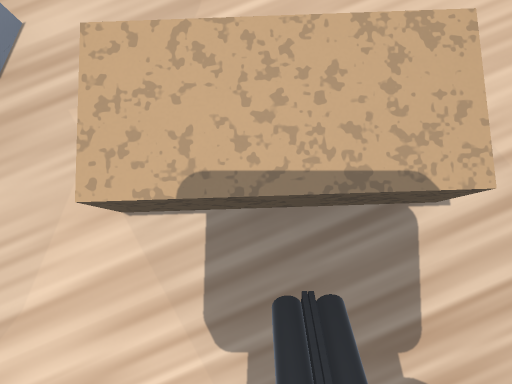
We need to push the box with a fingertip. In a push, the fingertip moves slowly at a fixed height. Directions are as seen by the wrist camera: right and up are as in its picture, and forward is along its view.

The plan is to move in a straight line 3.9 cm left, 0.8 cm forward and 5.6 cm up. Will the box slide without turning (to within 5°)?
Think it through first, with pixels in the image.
The push goes from (306, 307) to (145, 69).
In the image, it goes mostly up.
The center of mass is at (278, 122). Projected to the push's height, it's at (279, 116).
The push's line passes left of the center of mass.
Pushing up, left of the center of mass, turns it clockwise.
Answer: No.

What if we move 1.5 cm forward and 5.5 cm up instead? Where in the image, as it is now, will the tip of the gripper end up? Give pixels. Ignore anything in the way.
(299, 83)

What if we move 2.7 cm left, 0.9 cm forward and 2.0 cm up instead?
(192, 216)

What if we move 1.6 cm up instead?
(306, 237)

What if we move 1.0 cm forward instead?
(301, 295)
